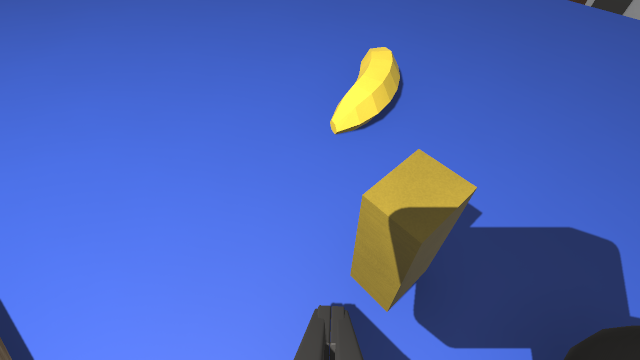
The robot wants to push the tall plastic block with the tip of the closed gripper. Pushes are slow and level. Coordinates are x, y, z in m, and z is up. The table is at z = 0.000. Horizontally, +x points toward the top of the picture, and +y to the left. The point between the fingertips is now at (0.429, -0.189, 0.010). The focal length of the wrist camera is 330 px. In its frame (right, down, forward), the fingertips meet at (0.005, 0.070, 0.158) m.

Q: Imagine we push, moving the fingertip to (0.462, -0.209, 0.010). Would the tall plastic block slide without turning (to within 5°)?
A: No.

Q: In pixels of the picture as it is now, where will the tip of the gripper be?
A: (366, 260)
